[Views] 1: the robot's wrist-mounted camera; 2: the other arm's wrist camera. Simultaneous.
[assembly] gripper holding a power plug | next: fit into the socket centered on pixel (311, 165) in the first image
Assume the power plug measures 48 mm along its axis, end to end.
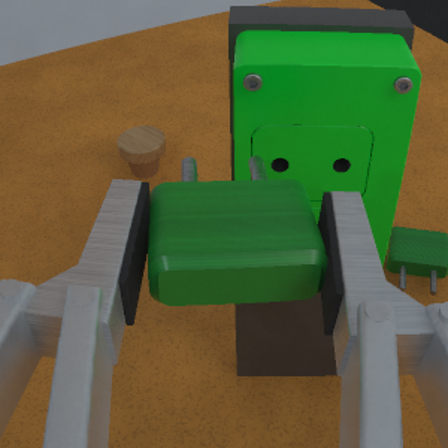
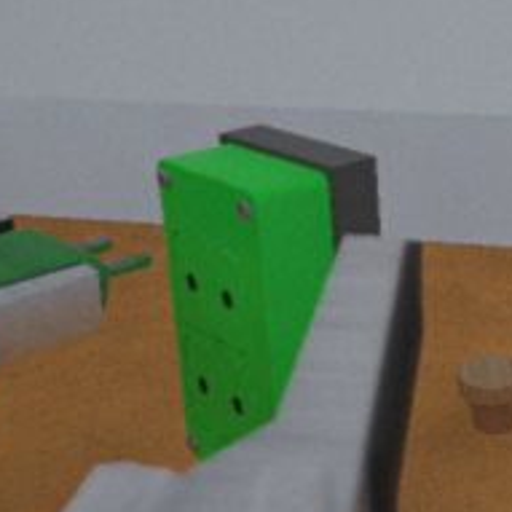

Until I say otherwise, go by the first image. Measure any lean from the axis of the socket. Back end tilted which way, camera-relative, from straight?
Toward the camera.
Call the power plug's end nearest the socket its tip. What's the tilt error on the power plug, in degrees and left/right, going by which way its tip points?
8° left
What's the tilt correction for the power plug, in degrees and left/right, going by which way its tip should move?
8° right
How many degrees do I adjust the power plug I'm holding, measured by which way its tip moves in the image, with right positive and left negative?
8°
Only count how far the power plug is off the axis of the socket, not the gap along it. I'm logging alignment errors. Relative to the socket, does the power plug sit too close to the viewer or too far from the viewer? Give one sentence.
It sits too close to the viewer.
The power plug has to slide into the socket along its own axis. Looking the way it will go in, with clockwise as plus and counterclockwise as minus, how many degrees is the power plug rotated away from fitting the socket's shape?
+3°
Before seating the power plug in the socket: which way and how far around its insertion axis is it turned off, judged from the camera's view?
clockwise 3°
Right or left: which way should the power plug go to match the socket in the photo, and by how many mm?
Right, 26.1 mm
